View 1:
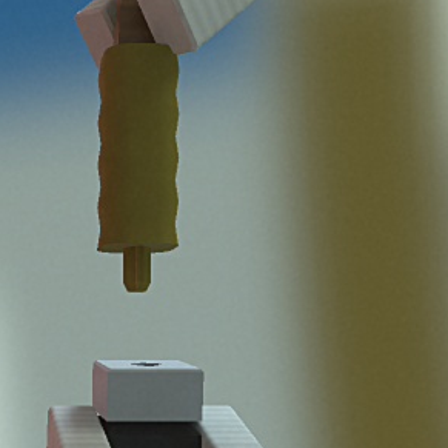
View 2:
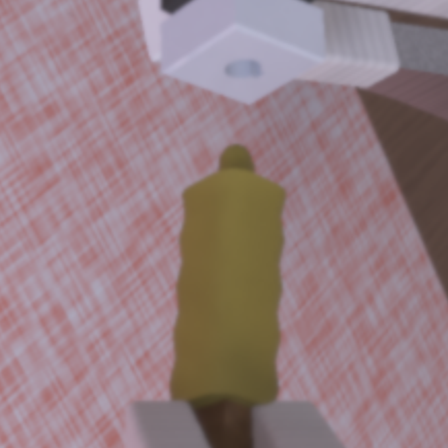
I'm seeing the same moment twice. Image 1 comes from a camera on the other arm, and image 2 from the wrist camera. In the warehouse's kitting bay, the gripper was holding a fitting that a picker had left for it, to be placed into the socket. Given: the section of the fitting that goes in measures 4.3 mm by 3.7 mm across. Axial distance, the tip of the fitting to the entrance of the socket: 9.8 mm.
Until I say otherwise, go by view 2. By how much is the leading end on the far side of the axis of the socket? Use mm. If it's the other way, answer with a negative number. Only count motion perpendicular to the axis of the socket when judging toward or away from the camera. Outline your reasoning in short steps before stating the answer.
View 2: leading end at (236, 150), socket at (243, 68)
View 1: leading end at (136, 291), socket at (145, 364)
Let g be the gap along the axis, d the offset away from view 2's camera, and s the offset to the right in view 2
s ≈ -1.2 mm
In view 2 it looks 8.9 mm out along the axis: 0.87 g + 0.5 d = 8.9
In view 1 it looks 9.8 mm out along the axis: 1.0 g - 0.07 d - 0.05 s = 9.8
Solving: g = 9.8 mm, d = 0.8 mm
Final answer: 0.8
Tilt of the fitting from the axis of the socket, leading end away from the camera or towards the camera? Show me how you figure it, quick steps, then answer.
If it were straight, the fitting would be seen about 63° from end-on
It's seen about 59° from end-on
Its rear end leans 63 - 59 = 4° towards the camera, so its leading end points away from the camera
Final answer: away
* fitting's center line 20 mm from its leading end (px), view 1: (137, 142)
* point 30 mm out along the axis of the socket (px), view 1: (151, 138)
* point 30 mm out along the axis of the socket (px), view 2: (254, 313)
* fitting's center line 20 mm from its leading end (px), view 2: (227, 309)
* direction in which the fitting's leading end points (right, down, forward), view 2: [0.12, -0.93, 0.35]
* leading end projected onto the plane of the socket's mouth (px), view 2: (232, 73)
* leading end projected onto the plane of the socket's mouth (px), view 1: (135, 364)
